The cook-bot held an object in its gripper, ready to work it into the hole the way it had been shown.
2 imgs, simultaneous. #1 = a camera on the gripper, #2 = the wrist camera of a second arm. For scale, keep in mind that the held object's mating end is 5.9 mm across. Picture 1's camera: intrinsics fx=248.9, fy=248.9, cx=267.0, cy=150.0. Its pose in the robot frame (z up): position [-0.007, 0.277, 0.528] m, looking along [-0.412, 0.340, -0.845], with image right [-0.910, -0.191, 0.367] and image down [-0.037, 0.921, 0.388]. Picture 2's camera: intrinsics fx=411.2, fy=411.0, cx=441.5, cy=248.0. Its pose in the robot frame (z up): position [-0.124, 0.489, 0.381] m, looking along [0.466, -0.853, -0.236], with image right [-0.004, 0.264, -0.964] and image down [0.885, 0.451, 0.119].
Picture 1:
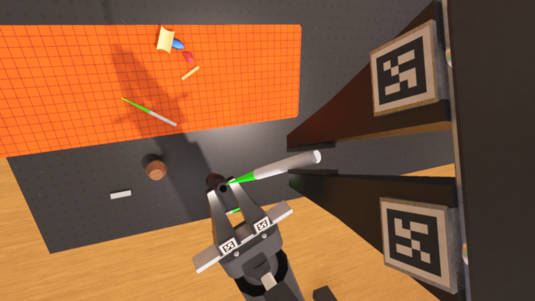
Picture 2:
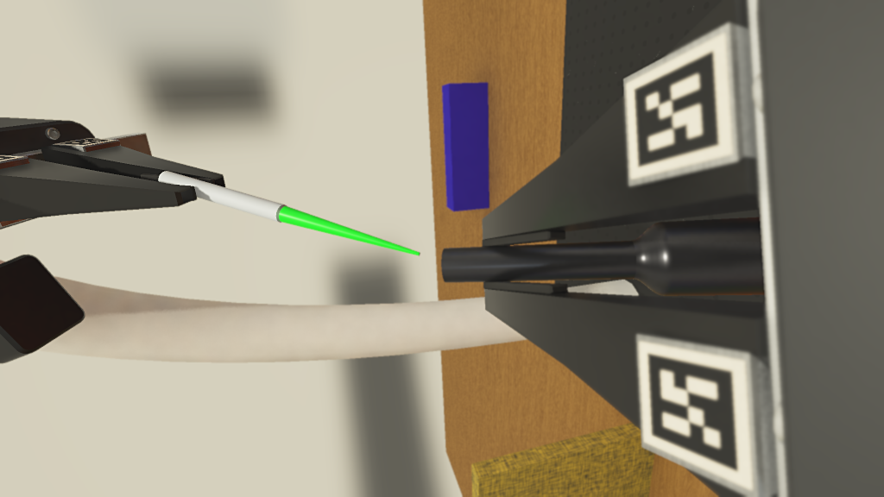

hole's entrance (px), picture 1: (223, 188)
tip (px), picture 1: (226, 183)
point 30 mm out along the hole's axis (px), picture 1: (227, 192)
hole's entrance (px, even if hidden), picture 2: (445, 265)
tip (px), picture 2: (419, 254)
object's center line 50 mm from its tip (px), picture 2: (289, 215)
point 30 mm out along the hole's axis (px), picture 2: (354, 268)
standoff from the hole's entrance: 9.0 mm
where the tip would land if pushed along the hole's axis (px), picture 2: (447, 253)
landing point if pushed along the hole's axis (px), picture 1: (225, 183)
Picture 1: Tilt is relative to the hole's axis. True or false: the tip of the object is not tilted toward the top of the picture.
True
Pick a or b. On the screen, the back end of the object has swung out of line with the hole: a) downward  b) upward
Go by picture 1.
b
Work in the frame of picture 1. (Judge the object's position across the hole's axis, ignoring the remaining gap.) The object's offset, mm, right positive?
1.8 mm
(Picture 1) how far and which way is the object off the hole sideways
1.8 mm right
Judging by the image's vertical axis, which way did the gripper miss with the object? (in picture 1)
Up
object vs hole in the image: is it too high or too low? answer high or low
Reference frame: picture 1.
high
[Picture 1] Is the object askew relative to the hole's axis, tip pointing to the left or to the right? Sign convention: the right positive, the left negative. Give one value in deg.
-15
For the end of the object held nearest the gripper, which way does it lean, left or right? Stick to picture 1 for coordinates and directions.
right
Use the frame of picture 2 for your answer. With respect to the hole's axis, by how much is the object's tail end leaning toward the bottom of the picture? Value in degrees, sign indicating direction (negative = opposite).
-18
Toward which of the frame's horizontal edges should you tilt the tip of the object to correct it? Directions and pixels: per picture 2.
Toward the top edge
